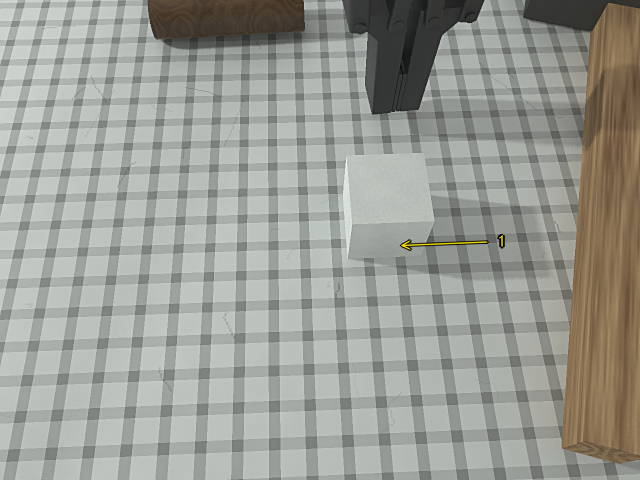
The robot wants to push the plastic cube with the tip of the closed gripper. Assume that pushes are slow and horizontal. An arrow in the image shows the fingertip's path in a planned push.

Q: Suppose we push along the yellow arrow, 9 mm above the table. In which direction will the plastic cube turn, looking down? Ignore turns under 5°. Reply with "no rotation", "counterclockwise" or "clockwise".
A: clockwise
